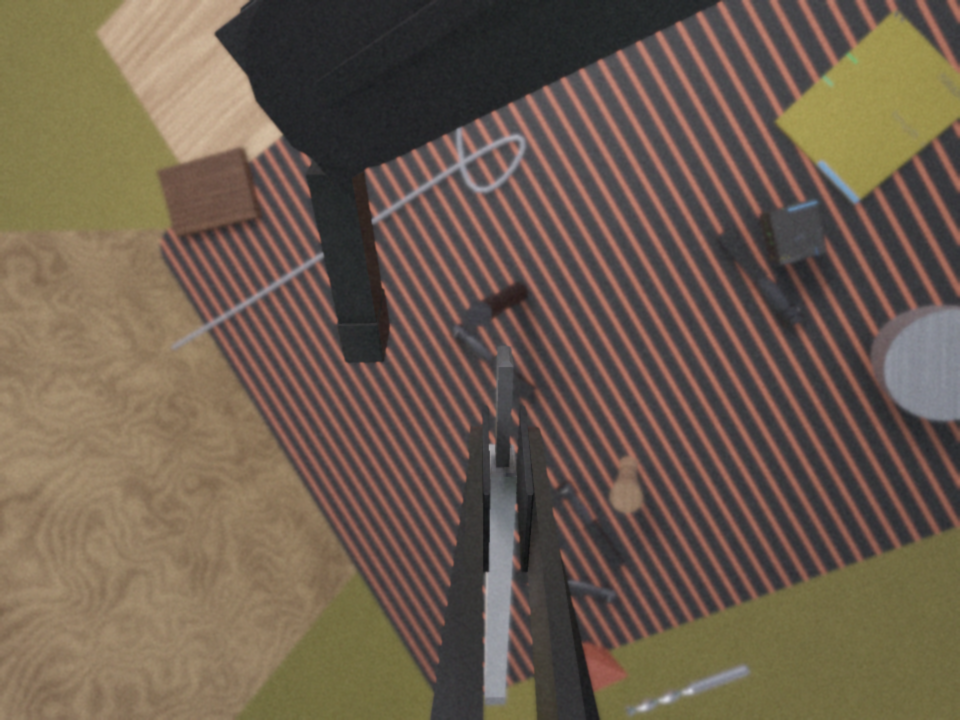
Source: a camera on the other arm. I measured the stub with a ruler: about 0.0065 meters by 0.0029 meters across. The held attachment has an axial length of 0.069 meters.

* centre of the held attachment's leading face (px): [368, 344]
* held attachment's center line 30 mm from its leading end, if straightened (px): [347, 190]
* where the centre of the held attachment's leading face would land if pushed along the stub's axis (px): [370, 358]

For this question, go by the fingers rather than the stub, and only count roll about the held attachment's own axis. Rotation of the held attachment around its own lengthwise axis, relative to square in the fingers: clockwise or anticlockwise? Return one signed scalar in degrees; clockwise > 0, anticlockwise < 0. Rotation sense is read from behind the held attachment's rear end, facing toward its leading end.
1

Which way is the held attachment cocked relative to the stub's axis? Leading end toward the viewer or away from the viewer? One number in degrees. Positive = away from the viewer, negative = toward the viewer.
4
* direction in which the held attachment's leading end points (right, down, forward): [0.02, 0.74, 0.67]

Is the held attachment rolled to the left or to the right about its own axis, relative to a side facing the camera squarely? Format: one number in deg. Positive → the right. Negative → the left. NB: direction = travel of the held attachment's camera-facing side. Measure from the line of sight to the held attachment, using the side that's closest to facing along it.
-14
